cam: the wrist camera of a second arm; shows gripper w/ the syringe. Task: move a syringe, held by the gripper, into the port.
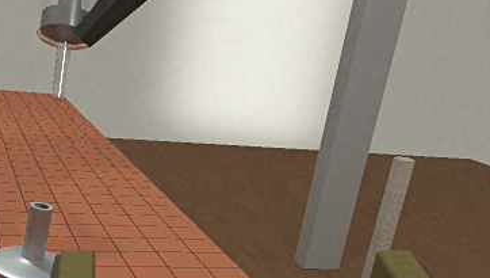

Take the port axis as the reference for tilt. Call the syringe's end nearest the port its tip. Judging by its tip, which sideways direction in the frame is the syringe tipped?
Right

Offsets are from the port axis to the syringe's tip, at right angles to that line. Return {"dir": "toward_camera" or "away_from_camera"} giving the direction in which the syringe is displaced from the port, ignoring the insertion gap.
{"dir": "away_from_camera"}

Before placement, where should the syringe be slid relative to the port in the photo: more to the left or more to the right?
It should be slid more to the right.

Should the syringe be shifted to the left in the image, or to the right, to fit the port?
It should be shifted to the right.

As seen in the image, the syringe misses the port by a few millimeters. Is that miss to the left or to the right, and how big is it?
To the left, 1.0 mm

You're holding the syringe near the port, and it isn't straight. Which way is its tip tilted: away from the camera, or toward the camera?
toward

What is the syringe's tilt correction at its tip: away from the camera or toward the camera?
The tip needs 28.0° away from the camera.

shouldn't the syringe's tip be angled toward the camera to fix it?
no
